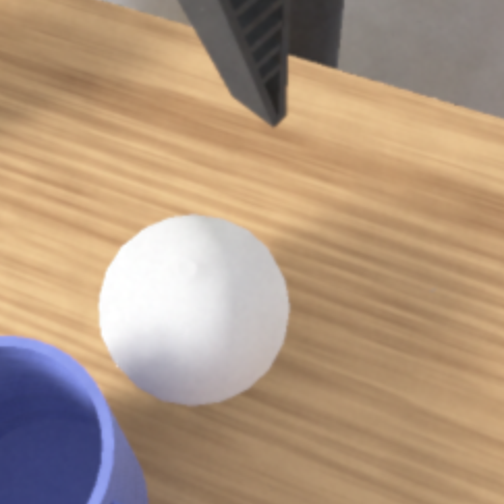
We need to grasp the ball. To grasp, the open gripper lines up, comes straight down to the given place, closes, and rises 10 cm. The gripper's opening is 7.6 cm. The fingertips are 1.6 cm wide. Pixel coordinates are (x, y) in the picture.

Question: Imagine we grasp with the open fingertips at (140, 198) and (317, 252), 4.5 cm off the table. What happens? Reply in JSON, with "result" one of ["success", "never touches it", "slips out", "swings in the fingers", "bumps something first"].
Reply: {"result": "slips out"}
